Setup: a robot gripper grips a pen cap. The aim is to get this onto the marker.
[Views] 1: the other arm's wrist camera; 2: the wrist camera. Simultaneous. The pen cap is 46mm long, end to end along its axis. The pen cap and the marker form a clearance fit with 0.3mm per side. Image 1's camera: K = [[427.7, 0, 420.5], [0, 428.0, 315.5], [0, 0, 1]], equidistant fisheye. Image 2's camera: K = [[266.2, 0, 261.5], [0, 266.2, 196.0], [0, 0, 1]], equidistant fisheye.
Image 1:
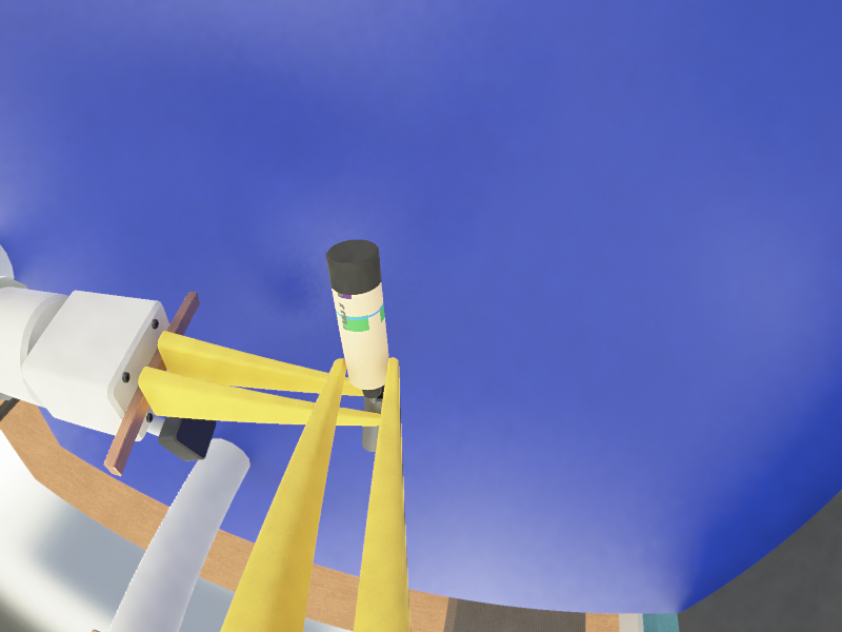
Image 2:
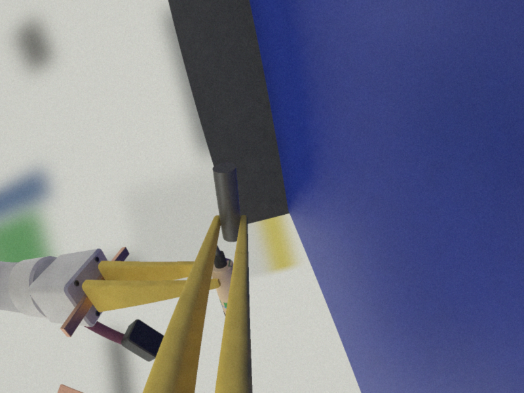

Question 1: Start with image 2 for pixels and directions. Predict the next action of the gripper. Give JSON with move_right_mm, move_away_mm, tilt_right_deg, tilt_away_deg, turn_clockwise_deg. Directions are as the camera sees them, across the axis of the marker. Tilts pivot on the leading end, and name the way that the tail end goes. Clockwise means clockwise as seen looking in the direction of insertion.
{"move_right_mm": -11.7, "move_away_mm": 3.2, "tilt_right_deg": -4, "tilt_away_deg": 11, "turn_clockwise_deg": 0}
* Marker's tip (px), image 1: [373, 401]
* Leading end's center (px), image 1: [378, 390]
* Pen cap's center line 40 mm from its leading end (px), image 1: [373, 435]
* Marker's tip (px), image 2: [215, 246]
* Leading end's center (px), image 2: [232, 235]
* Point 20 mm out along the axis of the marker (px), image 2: [208, 218]
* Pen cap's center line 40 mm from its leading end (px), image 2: [225, 178]
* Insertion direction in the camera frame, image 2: [0.15, 0.91, 0.38]
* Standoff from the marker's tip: 6.3 mm
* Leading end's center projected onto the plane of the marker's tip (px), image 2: [234, 244]
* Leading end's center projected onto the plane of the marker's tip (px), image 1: [376, 379]
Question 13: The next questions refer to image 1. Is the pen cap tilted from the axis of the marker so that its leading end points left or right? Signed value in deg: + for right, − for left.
8.4
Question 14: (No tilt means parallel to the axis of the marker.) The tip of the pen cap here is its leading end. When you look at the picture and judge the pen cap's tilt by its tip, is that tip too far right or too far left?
The tip is too far right.
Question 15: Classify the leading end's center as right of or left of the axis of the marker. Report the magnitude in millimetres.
Right, 2.6 mm
